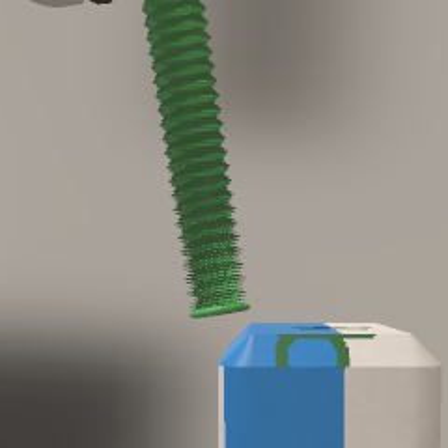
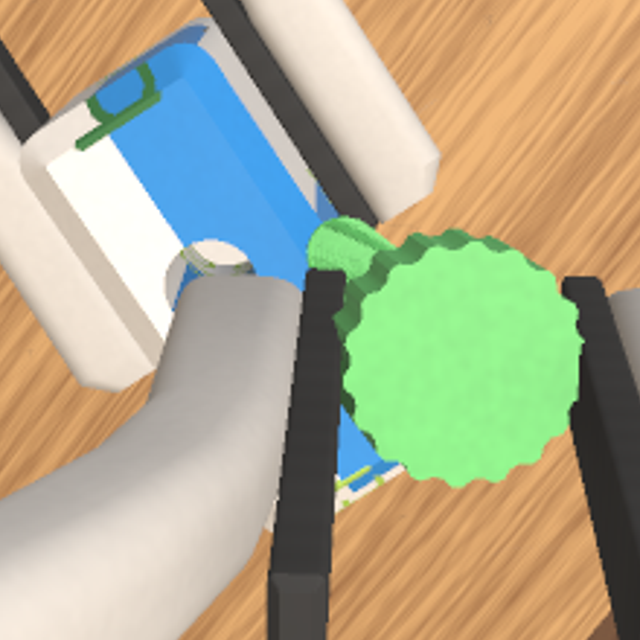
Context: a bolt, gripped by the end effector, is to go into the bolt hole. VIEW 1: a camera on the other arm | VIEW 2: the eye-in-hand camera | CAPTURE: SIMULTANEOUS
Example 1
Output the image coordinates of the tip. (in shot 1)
(220, 314)

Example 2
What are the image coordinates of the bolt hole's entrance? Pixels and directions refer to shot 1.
(332, 328)

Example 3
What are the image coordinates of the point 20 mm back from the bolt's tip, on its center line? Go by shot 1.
(181, 54)

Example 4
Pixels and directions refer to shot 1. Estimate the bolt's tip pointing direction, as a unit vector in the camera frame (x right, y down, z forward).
[0.15, 0.98, 0.12]

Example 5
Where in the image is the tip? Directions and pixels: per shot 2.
(341, 252)

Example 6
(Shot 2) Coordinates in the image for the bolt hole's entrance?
(211, 286)

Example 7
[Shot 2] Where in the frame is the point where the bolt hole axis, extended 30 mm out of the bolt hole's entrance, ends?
(179, 404)

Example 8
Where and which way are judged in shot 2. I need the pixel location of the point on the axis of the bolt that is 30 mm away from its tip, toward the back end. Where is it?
(434, 336)

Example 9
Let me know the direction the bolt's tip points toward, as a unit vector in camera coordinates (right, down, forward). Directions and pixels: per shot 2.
[-0.18, -0.15, 0.97]

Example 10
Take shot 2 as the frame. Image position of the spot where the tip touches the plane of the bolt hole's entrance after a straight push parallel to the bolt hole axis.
(341, 249)

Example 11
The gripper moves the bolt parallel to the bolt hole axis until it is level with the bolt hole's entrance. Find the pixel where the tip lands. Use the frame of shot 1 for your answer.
(220, 327)

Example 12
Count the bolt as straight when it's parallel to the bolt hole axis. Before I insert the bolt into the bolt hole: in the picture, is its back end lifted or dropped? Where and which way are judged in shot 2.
Lifted

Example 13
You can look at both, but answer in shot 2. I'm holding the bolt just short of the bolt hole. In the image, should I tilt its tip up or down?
Up

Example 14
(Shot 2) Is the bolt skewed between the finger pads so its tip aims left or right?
left

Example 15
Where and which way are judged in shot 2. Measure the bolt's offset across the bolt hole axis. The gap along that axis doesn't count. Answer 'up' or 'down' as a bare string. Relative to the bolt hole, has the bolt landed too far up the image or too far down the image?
up

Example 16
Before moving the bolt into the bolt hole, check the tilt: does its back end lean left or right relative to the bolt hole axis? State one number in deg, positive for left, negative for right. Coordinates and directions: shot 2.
-9

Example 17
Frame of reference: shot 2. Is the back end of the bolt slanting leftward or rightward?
It slants rightward.
